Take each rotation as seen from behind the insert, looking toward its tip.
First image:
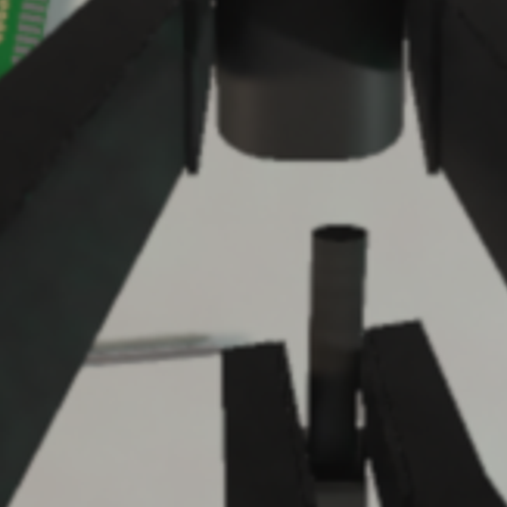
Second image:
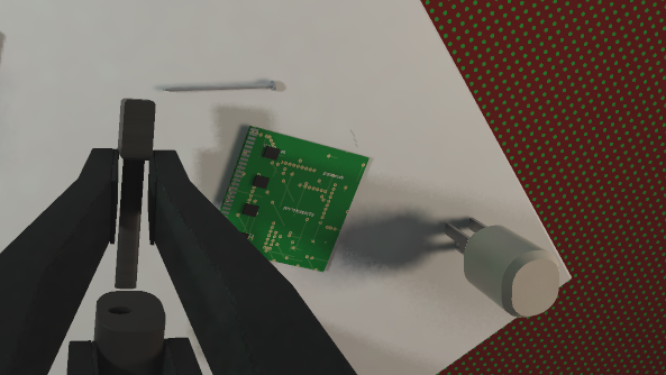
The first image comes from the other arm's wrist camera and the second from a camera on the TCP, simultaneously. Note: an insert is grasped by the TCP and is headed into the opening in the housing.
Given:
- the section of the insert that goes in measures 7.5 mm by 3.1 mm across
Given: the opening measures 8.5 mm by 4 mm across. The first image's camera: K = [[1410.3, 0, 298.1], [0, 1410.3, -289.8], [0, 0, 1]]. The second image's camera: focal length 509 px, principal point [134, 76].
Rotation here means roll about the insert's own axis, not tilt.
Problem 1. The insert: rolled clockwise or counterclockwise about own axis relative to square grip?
counterclockwise

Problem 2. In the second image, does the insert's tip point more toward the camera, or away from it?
away
